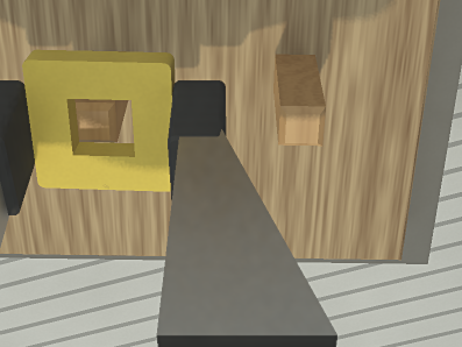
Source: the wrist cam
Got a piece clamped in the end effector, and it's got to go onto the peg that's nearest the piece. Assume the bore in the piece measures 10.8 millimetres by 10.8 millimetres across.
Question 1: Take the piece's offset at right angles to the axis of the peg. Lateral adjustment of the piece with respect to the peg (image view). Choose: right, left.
Left
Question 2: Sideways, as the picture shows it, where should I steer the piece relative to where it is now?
Further left
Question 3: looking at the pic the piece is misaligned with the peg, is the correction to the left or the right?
to the left
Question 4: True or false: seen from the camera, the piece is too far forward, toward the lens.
True
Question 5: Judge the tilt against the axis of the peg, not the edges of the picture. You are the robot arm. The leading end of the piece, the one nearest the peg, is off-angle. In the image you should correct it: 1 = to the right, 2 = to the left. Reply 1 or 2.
2
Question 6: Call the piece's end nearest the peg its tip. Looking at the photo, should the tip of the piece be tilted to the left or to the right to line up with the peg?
To the left.
